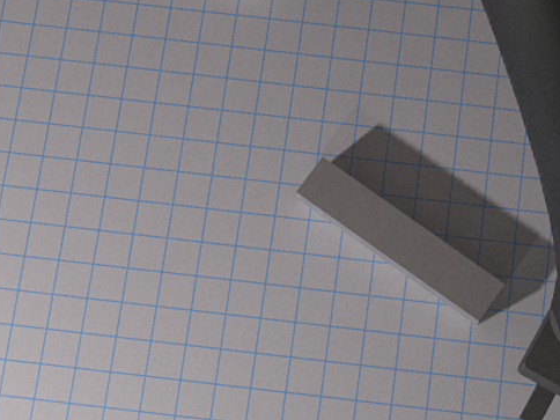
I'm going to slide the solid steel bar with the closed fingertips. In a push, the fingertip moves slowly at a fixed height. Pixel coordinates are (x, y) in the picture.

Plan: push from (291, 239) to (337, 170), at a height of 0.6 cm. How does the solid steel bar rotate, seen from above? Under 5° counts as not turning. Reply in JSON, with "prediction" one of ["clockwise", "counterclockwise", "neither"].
{"prediction": "clockwise"}
